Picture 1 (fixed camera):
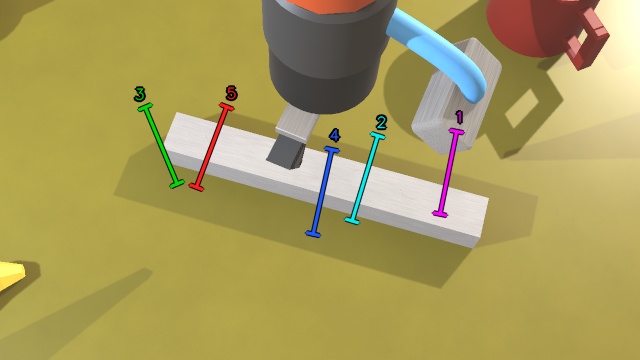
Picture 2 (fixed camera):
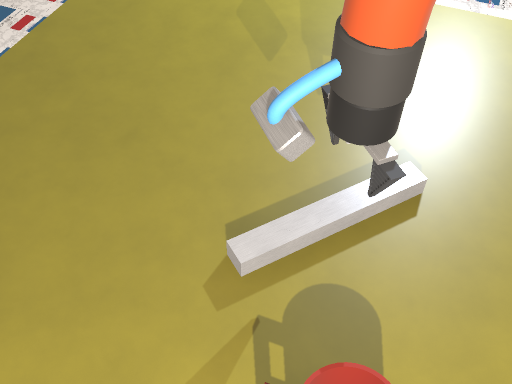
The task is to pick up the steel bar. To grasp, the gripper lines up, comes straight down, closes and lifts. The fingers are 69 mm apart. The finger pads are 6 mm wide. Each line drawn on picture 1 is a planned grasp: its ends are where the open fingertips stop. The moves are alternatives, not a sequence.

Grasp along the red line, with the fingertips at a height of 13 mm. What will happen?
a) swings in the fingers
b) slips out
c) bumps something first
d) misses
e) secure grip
a

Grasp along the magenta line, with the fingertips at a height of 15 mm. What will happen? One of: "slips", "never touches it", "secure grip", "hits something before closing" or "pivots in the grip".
hits something before closing

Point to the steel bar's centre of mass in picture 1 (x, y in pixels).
(323, 179)

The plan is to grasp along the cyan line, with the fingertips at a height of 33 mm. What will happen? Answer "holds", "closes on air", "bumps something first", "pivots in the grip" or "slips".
closes on air

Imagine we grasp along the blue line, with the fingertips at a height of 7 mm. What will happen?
It's held firmly, and lifts cleanly.
